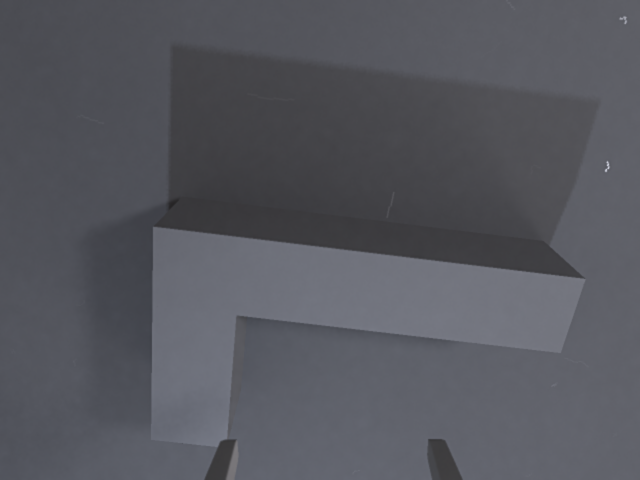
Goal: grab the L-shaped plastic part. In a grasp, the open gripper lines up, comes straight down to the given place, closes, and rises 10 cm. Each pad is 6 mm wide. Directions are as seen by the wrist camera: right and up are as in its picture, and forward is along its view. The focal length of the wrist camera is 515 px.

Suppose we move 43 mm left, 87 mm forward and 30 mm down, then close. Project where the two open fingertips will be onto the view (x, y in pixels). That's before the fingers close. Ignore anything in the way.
[165, 435] and [273, 434]

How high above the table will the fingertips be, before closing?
20 mm

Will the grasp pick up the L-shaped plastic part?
No

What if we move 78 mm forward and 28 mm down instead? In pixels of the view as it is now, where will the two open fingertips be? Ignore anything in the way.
[270, 437] and [384, 437]

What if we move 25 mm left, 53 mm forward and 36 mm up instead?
[188, 273] and [318, 271]
